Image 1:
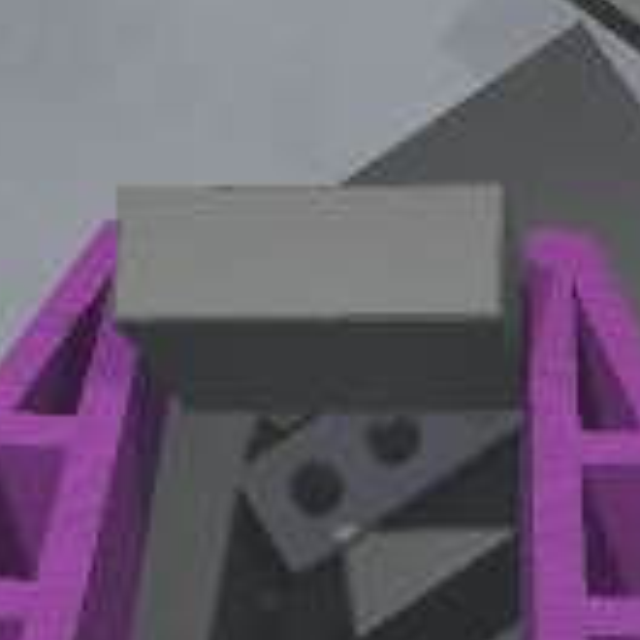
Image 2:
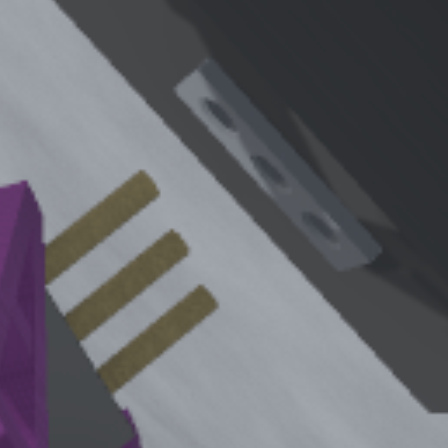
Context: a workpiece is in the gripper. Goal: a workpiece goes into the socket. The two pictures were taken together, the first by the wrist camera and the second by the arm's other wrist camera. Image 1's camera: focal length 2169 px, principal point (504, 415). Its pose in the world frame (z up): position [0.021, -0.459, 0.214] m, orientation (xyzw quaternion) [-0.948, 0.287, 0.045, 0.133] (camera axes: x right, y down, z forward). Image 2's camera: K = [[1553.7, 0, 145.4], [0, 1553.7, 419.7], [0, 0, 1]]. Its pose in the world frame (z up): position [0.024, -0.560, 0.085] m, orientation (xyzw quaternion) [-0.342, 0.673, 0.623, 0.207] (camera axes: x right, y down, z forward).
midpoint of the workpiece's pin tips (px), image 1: (384, 408)
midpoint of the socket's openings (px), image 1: (390, 437)
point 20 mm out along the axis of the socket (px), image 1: (335, 381)
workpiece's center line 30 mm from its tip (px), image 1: (327, 292)
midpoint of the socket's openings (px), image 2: (270, 174)
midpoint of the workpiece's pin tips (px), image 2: (180, 241)
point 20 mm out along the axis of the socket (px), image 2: (135, 305)
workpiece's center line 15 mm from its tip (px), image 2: (68, 332)
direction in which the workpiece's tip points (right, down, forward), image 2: [0.76, -0.63, 0.17]
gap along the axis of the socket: 12.4 mm
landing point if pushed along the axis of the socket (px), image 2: (263, 160)
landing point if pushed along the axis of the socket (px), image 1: (415, 441)

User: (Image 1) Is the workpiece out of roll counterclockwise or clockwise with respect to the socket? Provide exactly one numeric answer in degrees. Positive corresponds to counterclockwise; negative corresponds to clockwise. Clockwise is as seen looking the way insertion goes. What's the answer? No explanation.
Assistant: -33.3

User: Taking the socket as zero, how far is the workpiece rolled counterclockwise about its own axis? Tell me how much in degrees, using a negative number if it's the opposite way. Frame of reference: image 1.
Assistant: -33.3

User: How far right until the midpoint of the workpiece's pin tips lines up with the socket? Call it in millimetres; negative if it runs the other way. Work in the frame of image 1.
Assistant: -2.2

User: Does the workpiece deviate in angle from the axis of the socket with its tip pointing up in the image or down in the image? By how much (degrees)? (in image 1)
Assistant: down, 1.6°

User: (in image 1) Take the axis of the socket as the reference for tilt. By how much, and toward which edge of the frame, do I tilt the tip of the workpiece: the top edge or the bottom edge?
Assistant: 1.6° toward the top edge

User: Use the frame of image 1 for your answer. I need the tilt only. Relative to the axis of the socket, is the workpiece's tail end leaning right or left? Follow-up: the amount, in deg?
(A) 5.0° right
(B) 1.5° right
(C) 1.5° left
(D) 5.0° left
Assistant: A

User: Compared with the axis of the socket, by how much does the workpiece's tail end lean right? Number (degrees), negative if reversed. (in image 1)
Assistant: 5.0
